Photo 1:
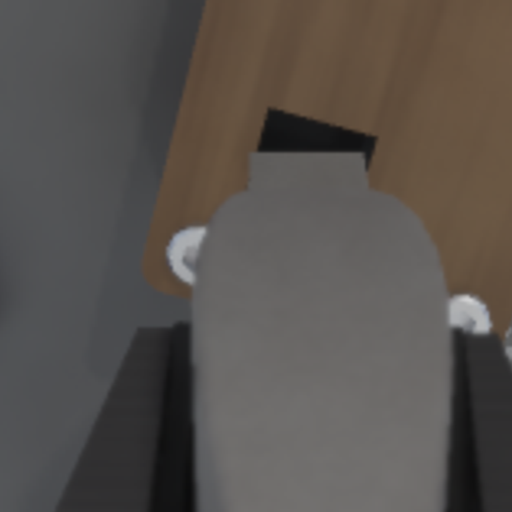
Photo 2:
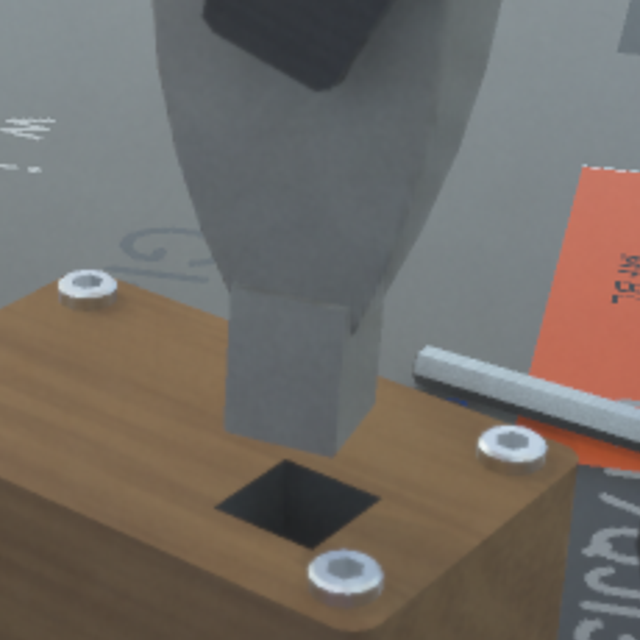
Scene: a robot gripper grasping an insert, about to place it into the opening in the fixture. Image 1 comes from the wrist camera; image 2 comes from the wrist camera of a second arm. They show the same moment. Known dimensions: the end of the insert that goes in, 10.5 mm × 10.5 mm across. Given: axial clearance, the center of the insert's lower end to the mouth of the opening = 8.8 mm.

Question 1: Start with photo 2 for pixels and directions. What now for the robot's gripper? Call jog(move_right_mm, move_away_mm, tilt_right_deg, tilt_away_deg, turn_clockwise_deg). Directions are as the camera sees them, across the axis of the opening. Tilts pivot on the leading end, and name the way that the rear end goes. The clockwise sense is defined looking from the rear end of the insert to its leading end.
jog(0.1, 0.1, -2, -1, 15)
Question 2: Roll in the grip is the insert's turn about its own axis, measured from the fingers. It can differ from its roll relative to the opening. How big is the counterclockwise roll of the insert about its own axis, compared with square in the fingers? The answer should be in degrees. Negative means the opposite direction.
0
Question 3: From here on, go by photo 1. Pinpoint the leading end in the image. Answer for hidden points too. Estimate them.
(306, 202)
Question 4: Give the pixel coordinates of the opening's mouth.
(308, 174)
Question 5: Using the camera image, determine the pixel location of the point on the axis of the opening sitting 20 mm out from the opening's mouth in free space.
(305, 246)
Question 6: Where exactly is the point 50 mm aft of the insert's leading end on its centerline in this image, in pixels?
(319, 472)
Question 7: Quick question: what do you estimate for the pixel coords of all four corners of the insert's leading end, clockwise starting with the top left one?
(253, 152), (360, 153), (357, 251), (253, 251)
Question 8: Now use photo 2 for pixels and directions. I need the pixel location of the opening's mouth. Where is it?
(298, 503)
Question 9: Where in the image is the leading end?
(300, 420)
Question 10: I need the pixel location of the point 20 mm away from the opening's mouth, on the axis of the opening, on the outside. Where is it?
(305, 309)
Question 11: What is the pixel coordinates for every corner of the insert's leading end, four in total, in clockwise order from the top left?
(269, 385), (370, 409), (332, 458), (227, 432)
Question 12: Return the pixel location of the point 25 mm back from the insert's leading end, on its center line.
(317, 161)
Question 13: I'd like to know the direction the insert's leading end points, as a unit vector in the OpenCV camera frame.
[-0.04, 0.87, 0.49]
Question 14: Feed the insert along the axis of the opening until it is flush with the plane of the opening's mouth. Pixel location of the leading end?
(296, 503)
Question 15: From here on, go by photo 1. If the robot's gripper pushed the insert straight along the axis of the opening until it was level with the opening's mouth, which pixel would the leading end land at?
(307, 173)
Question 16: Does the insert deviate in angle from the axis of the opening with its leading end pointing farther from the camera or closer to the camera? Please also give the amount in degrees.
Closer, 1 degree
